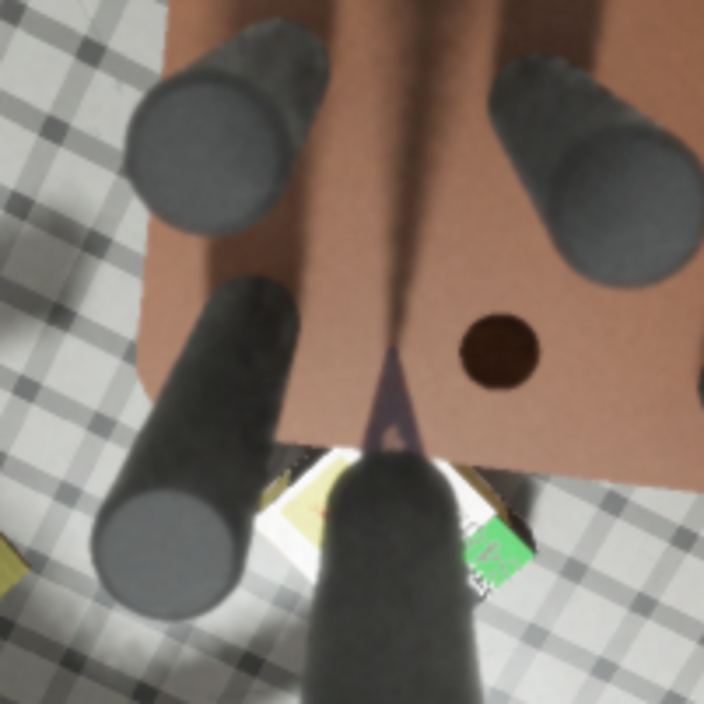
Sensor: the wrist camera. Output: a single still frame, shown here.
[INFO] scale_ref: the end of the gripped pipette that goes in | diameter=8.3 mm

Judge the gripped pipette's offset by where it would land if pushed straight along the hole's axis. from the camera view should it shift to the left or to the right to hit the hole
to the right

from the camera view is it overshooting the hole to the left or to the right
to the left
